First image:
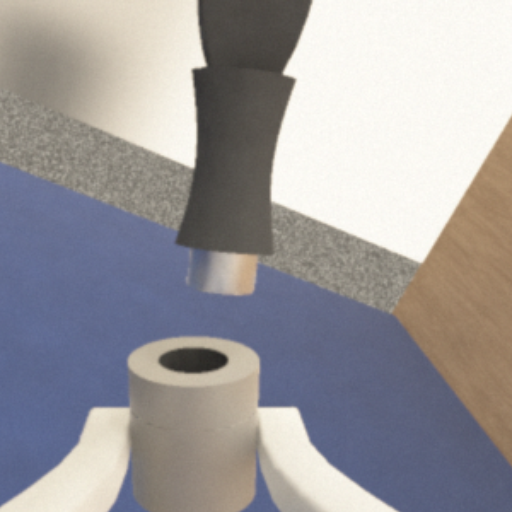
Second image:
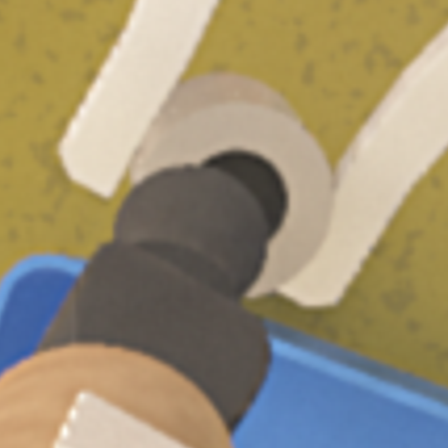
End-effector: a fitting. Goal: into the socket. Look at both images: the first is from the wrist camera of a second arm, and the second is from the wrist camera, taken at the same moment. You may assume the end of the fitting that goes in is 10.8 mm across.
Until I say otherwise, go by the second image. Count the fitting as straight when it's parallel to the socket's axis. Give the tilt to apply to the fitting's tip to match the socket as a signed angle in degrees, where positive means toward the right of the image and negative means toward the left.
-10°
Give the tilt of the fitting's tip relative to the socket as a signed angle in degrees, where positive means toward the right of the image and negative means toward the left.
+10°
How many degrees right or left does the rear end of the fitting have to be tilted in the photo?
10° right.
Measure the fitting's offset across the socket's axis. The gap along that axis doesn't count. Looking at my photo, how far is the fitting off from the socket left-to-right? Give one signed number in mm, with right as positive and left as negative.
-4.8 mm
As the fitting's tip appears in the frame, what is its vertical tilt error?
Tip tilted up
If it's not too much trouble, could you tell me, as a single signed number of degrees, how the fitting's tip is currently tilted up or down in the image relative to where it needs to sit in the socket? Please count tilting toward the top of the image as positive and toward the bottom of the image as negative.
+5°
